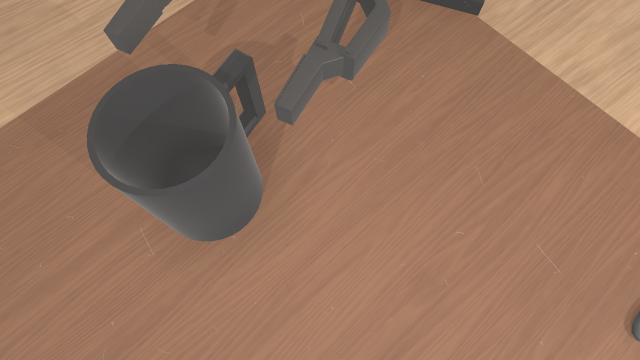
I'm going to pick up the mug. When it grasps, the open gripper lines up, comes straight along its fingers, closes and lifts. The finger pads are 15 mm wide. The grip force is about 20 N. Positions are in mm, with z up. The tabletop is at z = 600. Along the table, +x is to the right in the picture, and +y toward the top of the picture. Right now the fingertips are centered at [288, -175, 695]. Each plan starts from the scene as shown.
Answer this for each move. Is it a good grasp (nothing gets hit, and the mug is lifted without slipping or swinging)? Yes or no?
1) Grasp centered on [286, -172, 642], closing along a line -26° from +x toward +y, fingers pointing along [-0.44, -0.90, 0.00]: Yes
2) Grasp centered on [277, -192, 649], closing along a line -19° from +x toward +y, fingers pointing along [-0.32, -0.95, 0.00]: Yes
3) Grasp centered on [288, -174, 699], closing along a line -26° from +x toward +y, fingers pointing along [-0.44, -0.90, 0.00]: No
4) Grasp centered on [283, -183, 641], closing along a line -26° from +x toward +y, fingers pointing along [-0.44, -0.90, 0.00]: Yes
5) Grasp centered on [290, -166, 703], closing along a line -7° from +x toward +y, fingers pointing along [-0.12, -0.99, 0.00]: No
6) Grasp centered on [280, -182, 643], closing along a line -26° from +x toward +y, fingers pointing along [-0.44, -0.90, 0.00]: Yes
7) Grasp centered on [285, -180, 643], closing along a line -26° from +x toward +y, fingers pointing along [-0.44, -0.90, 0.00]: Yes
